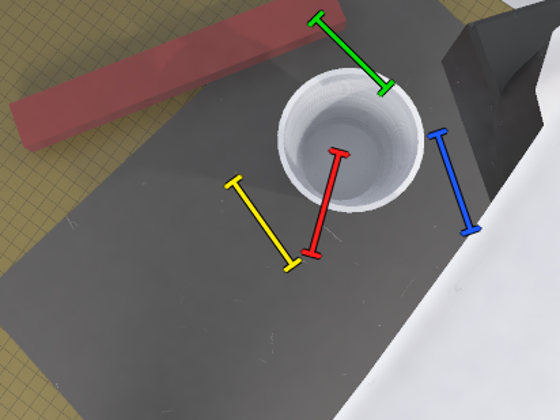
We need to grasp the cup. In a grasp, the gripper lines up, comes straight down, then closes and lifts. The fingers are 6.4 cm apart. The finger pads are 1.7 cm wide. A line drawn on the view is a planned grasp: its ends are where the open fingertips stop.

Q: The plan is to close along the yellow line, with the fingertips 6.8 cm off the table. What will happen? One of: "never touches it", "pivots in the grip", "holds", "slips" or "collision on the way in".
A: never touches it
